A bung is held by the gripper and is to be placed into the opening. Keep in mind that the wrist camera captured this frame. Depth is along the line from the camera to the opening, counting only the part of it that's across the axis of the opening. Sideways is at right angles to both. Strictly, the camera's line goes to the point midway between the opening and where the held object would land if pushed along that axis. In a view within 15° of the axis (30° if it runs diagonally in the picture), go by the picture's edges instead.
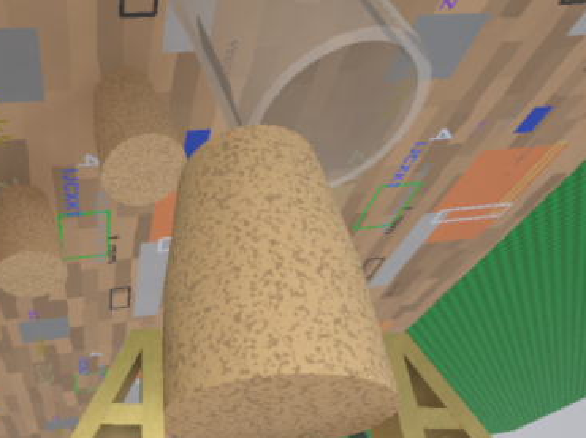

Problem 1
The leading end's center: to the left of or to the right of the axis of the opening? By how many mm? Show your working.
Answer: Leading end at (246, 183), opening at (332, 125)
Gap along the axis ≈ 11.0 mm
Pushed straight in, it lands at (229, 143)
Its miss has a component of 101.2 px left
Scale that way ≈ 5.67 px/mm
Offset = 101.2 / 5.67 = 17.8 mm
Final answer: Left, 17.8 mm
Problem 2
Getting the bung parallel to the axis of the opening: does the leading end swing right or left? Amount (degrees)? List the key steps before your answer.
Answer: Leading end at (246, 183)
30 mm back along its center line: (262, 324)
If it were straight, that would be at (302, 317)
The difference has a component of 37.0 px left
At about 6.57 px/mm, that's 37.0 / 6.57 = 5.6 mm
Its tail end leans asin(5.6 / 30) = 11° that way, so its leading end points right
Final answer: Left, 11°
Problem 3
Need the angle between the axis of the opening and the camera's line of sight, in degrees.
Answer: 47°
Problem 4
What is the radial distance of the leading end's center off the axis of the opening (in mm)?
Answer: 20.9 mm
